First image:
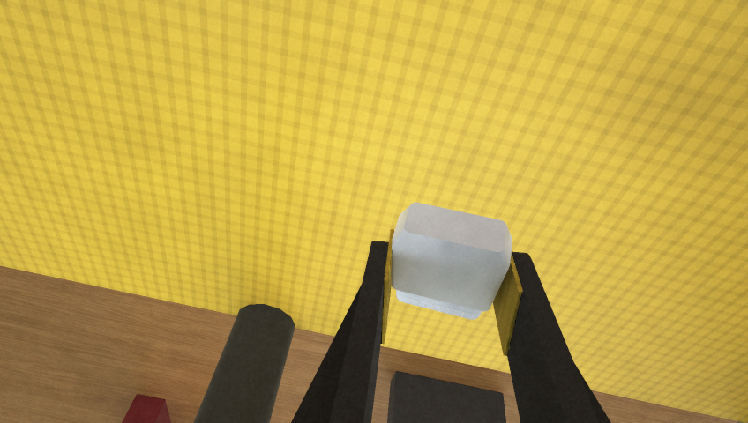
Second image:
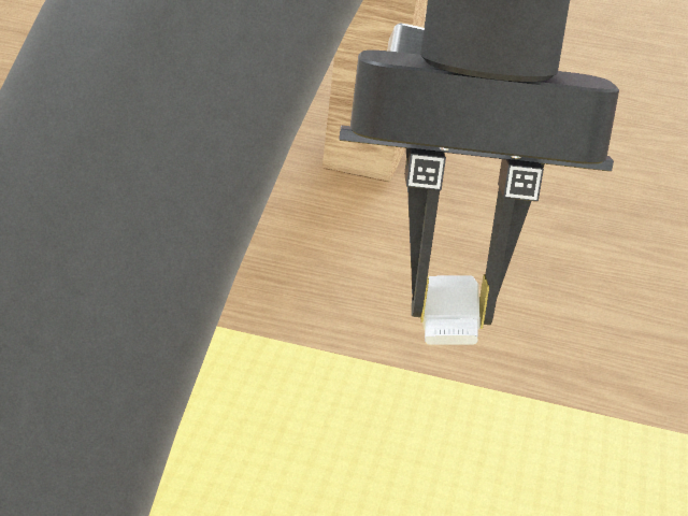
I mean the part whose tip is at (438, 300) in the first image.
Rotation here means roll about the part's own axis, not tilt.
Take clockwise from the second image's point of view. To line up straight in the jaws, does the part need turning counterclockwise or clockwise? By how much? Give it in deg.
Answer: Clockwise, 10°

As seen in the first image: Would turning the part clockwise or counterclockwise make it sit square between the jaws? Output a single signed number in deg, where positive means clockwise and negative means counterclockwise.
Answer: -10

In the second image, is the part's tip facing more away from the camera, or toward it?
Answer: Toward

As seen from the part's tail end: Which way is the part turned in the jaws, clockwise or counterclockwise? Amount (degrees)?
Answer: Clockwise, 10°

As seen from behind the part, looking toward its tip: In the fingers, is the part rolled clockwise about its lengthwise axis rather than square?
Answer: Yes
